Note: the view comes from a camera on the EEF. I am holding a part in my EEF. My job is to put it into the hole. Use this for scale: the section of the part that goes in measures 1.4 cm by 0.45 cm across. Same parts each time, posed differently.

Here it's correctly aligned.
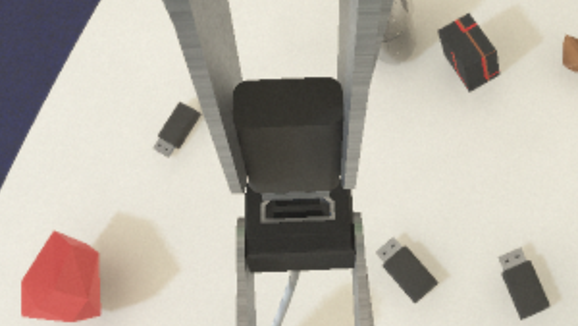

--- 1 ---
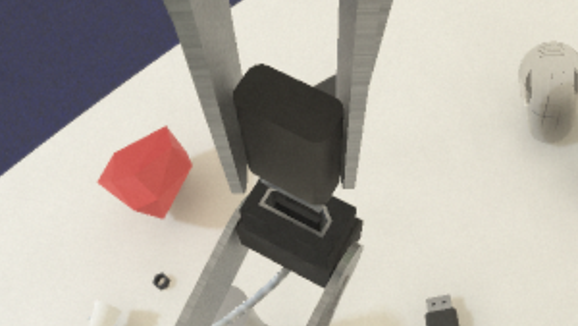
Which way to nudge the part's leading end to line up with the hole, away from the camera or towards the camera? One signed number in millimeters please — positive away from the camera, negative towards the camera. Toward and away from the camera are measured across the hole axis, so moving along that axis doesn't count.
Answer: 0
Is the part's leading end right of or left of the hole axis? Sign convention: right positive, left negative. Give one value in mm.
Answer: 0
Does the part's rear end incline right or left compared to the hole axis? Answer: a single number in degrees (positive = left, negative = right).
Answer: 0
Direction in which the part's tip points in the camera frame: [-0.03, 0.44, 0.90]

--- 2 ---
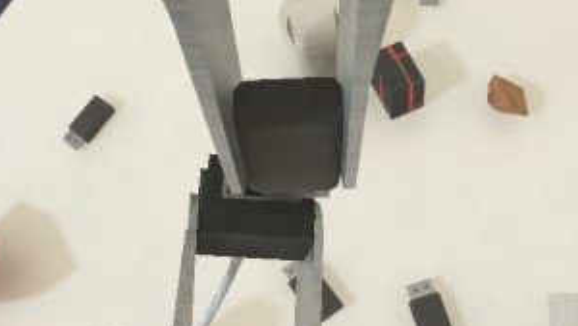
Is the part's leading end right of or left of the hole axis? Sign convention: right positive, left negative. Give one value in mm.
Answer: 7
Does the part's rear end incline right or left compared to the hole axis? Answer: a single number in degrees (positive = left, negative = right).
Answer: 10
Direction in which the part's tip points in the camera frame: [-0.03, 0.44, 0.90]

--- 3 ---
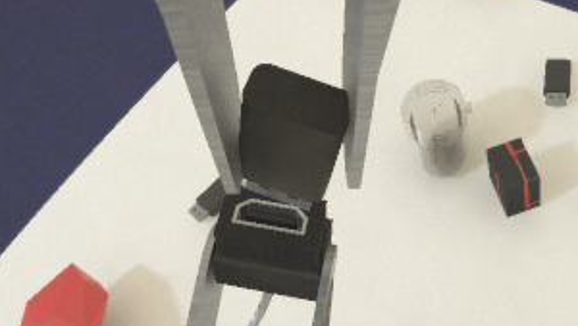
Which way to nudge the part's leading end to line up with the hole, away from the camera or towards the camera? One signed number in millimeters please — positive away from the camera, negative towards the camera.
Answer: 1
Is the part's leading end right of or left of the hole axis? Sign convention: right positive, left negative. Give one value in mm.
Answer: 2
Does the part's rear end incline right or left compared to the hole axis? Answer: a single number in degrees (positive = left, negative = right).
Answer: -5
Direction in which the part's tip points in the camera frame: [-0.16, 0.47, 0.87]

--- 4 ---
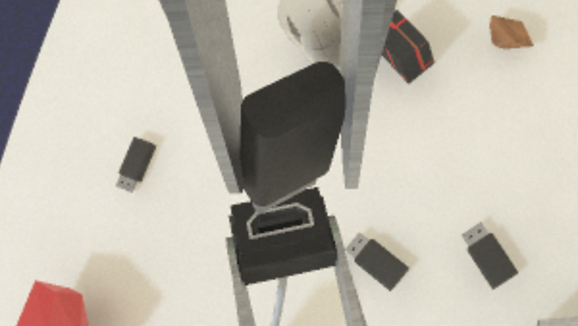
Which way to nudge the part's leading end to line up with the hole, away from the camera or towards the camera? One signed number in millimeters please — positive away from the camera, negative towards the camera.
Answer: 5
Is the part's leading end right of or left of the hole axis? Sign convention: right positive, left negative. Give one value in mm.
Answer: 2
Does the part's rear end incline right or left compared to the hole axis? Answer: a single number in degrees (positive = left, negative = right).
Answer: -7
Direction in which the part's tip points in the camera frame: [-0.15, 0.47, 0.87]

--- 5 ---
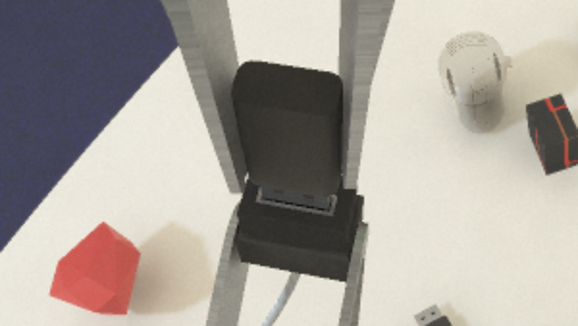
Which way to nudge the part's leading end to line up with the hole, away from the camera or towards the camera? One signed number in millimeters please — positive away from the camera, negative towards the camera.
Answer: 0
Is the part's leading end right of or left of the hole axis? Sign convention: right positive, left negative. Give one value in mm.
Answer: 0
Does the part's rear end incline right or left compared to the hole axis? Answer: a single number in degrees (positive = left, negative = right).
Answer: 0
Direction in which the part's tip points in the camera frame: [-0.01, 0.54, 0.84]

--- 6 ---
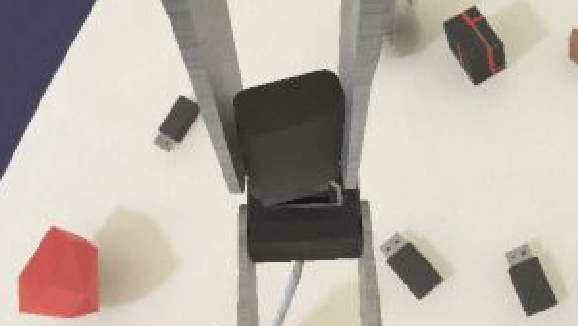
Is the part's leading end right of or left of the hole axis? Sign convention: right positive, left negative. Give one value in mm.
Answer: -2
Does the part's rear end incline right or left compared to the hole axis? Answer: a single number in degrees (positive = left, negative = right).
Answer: -1
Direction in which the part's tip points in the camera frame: [-0.05, 0.44, 0.89]
